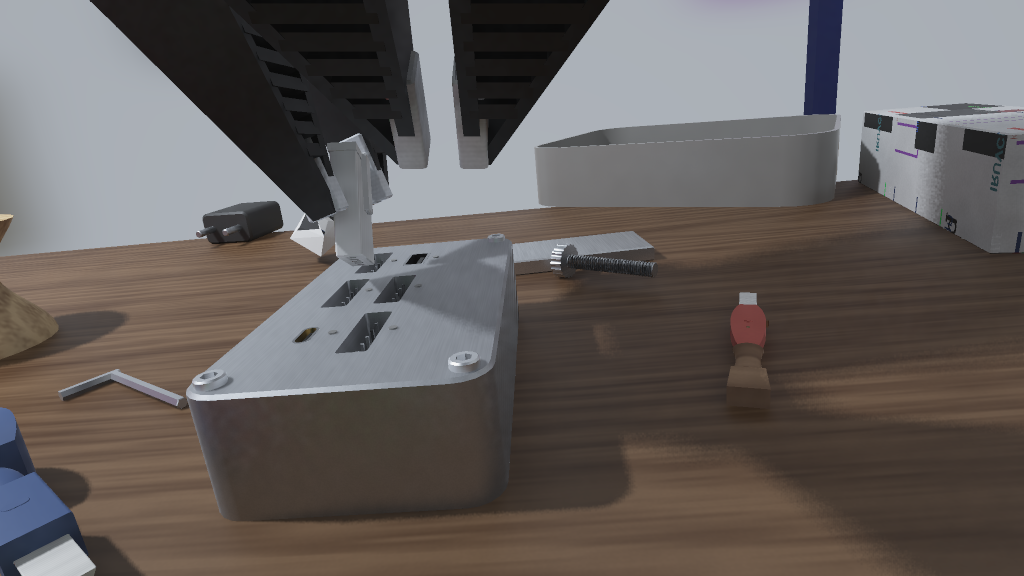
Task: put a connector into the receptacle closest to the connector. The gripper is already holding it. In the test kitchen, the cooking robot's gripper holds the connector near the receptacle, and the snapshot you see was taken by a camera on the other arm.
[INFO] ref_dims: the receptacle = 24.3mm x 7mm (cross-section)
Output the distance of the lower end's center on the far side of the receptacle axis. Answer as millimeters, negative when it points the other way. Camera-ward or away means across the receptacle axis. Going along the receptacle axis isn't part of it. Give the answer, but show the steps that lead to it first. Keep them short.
Lower end at (356, 261), receptacle at (346, 292)
Gap along the axis ≈ 8.6 mm
Pushed straight in, it lands at (362, 291)
Its miss has a component of 1.6 px towards the camera
Scale that way ≈ 0.99 px/mm
Offset = 1.6 / 0.99 = 1.6 mm
Answer: -1.6

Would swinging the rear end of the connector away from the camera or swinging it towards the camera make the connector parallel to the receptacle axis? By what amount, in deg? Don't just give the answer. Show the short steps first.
If it were straight, the connector would be seen about 77° from end-on
It's seen about 97° from end-on
Its rear end leans 97 - 77 = 20° away from the camera, so its lower end points towards the camera
Answer: Towards, 20°

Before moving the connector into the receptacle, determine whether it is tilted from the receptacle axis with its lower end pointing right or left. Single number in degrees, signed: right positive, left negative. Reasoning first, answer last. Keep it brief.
Lower end at (356, 261)
20 mm back along its center line: (352, 189)
If it were straight, that would be at (343, 188)
The difference has a component of 8.6 px right
At about 3.83 px/mm, that's 8.6 / 3.83 = 2.2 mm
Its rear end leans asin(2.2 / 20) = 6° that way, so its lower end points left
Answer: -6

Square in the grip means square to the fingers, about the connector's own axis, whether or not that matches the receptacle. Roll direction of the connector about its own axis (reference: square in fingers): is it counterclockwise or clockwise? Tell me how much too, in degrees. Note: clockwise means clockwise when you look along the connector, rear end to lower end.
Counterclockwise, 16°

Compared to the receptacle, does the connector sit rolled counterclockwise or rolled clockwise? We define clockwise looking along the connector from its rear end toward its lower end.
Counterclockwise

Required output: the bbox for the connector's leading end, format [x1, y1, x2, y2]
[335, 255, 374, 266]

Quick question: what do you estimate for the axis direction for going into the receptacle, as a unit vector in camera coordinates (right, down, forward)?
[0.09, 0.95, 0.30]

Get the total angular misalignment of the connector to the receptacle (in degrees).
21°

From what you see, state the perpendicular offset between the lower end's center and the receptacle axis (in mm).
4.4 mm
